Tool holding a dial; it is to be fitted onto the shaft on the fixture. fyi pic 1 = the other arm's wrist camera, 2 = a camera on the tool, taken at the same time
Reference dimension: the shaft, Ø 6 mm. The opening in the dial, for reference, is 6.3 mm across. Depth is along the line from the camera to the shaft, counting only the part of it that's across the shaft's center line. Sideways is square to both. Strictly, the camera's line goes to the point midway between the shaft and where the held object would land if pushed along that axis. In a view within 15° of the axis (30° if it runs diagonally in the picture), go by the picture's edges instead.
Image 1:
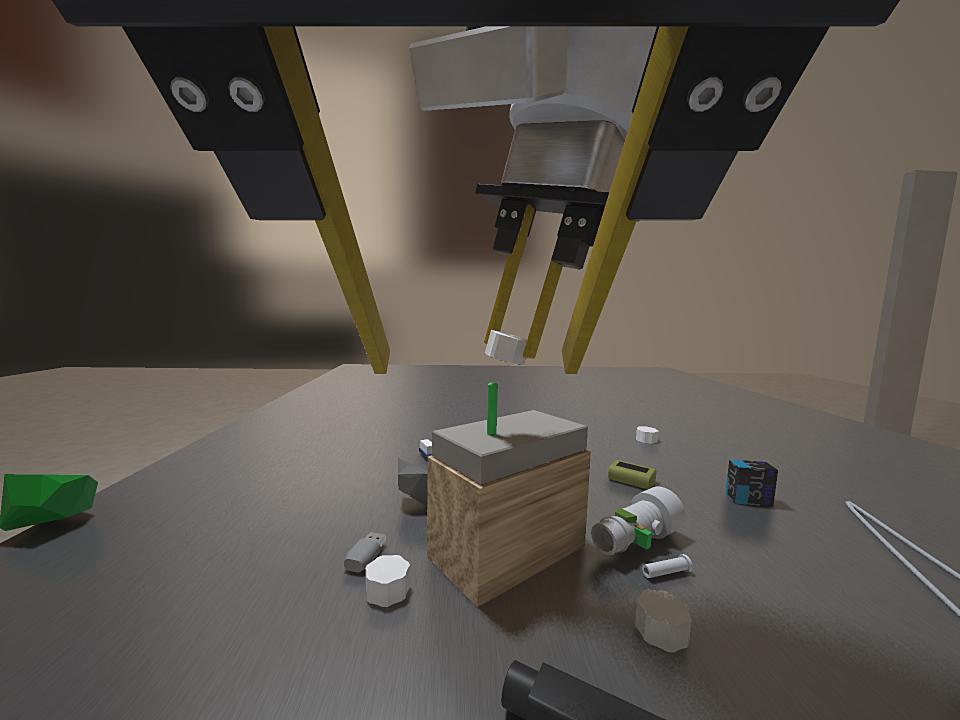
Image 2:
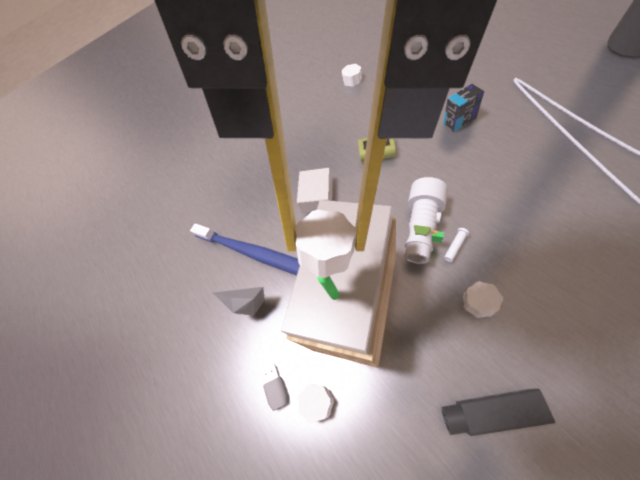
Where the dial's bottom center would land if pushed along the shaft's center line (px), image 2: (331,265)
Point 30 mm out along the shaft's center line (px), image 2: (305,249)
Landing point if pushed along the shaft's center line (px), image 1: (503,383)
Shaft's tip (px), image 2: (322,276)
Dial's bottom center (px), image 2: (325,252)
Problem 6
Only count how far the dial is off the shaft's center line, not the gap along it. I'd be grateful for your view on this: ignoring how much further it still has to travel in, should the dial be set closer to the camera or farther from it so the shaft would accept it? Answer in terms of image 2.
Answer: closer
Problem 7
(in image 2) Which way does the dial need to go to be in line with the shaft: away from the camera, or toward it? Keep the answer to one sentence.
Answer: It needs to go toward the camera.
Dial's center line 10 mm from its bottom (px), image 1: (509,343)
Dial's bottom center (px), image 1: (504,359)
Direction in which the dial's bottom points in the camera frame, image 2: [0.00, 0.57, 0.82]
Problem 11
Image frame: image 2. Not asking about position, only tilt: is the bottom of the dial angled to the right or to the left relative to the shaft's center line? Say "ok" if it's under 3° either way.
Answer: Left
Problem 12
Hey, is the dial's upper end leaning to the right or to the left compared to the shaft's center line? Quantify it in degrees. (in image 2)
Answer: 14.3° right
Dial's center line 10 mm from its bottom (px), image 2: (325,239)
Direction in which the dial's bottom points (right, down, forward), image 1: [-0.27, 0.95, 0.16]
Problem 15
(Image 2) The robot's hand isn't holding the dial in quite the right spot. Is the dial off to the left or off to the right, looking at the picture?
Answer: It's off to the right.
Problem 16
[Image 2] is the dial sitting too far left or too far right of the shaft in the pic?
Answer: too far right
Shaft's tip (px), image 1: (492,383)
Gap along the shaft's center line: 14.7 mm
